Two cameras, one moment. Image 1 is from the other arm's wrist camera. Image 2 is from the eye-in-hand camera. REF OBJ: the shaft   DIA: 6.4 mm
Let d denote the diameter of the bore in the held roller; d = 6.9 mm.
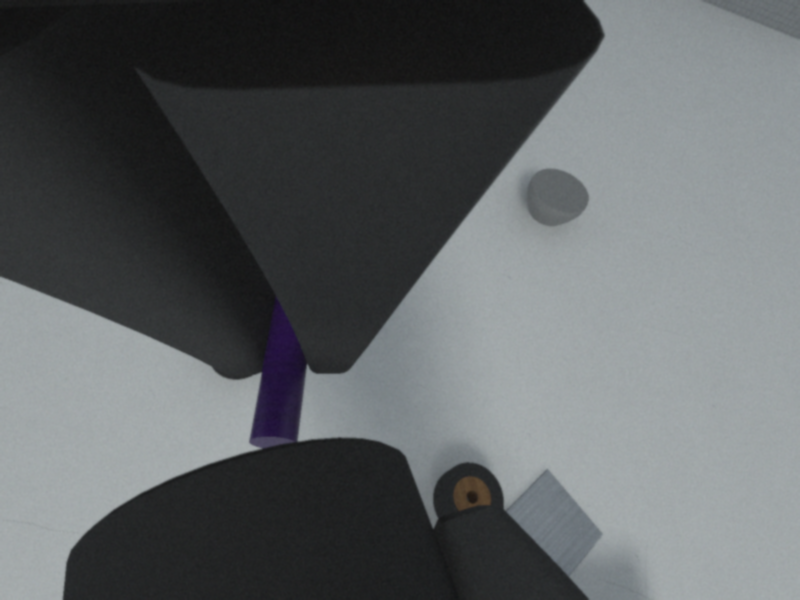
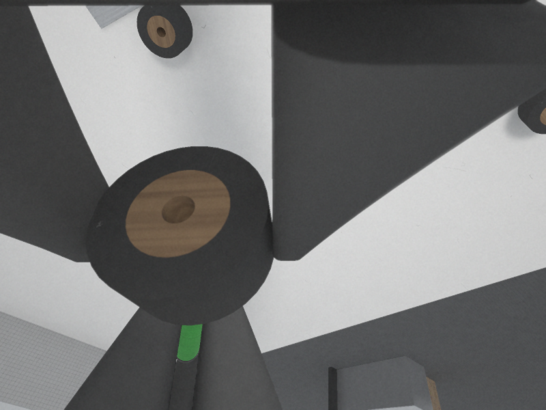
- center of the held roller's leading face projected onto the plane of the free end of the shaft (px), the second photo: [199, 266]
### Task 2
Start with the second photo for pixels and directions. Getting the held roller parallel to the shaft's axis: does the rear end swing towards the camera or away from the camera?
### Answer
away
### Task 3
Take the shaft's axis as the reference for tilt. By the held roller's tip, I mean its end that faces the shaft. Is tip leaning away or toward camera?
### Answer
away
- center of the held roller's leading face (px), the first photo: [261, 513]
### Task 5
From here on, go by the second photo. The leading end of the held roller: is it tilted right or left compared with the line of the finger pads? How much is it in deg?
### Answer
right, 5 deg
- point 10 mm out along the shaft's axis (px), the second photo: [205, 240]
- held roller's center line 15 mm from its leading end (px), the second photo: [183, 217]
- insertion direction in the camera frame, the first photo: [-0.01, -0.83, 0.55]
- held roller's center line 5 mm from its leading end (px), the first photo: [268, 558]
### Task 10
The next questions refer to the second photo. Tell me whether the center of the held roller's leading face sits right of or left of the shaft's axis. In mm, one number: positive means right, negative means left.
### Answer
0
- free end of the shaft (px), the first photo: [273, 443]
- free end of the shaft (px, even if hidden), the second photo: [202, 260]
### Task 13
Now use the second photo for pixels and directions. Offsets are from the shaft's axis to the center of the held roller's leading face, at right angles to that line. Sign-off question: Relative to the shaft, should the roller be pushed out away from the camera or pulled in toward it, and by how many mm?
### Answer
Out away from the camera, 2 mm
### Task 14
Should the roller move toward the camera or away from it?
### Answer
away
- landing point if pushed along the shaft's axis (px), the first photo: [272, 439]
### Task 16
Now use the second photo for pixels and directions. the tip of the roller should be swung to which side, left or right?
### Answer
left
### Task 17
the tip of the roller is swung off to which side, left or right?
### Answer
right
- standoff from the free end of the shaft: 9 mm
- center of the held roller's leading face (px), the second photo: [202, 249]
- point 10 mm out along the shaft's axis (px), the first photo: [260, 526]
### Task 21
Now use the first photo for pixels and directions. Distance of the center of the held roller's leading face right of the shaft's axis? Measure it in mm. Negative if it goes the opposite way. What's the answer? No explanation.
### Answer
0
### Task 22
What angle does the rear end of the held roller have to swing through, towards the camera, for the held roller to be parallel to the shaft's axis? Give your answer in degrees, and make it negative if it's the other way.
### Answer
-11
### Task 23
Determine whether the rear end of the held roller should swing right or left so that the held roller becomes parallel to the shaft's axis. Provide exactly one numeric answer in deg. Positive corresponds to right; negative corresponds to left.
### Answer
-18
